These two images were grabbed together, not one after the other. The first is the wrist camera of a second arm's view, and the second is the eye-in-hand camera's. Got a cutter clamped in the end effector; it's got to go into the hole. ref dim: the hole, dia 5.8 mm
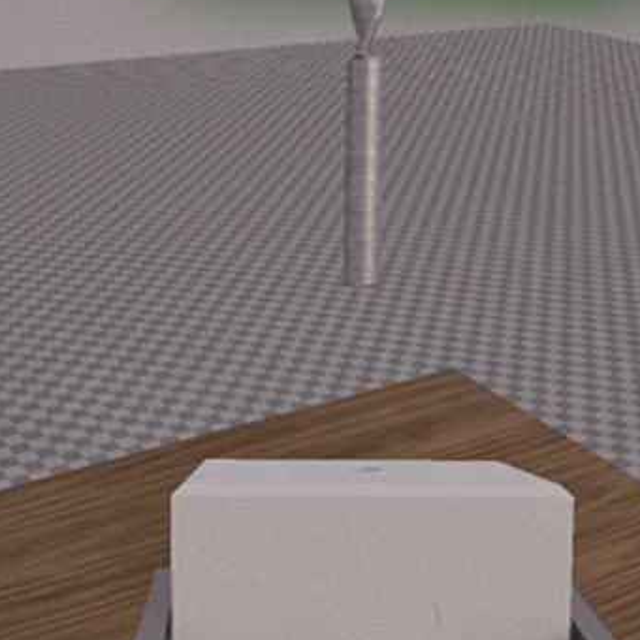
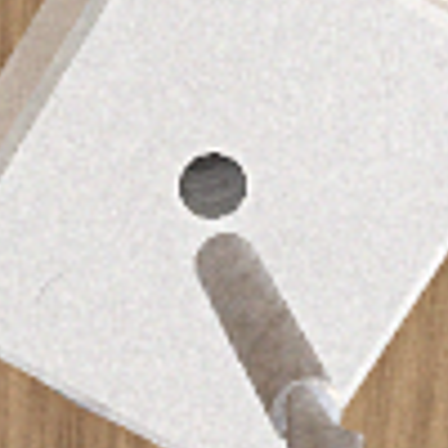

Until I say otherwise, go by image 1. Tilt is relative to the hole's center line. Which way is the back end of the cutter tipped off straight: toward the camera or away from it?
The back end is tipped toward the camera.
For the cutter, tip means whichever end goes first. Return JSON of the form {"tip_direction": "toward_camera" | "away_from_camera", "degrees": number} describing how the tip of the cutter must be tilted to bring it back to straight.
{"tip_direction": "toward_camera", "degrees": 7}
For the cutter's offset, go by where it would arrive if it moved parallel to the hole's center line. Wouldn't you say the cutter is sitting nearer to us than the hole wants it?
No
